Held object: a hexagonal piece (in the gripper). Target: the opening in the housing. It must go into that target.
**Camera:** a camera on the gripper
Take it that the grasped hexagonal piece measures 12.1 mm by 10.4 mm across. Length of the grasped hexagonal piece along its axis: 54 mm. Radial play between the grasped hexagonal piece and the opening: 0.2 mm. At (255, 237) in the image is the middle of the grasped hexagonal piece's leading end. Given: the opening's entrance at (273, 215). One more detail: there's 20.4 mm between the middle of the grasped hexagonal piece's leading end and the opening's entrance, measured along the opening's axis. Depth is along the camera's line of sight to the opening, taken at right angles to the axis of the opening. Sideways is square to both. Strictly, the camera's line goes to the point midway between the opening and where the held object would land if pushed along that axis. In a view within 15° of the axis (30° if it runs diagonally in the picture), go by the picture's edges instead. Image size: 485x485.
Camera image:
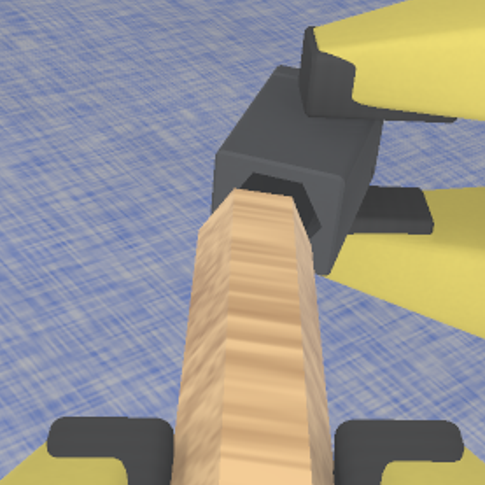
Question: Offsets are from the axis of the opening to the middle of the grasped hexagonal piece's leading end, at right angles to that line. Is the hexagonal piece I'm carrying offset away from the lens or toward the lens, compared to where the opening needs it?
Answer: It's offset toward the lens.
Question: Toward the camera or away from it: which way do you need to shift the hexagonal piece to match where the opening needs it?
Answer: Away
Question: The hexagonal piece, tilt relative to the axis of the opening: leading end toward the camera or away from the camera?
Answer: Away
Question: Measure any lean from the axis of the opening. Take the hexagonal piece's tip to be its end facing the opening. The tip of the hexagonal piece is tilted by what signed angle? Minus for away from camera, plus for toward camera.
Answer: -14°
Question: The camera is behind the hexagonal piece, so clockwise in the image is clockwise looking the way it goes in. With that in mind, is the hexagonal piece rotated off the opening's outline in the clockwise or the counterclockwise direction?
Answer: It's rotated off in the clockwise direction.
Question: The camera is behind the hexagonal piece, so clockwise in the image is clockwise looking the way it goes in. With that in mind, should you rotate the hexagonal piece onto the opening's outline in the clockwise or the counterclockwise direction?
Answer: Rotate it in the counterclockwise direction.
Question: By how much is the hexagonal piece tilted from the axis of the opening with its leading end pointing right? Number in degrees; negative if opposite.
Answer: -11
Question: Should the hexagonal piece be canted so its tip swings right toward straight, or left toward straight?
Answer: Right
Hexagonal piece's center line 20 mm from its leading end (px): (254, 326)
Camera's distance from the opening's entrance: 14.3 cm
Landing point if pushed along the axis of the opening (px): (303, 151)
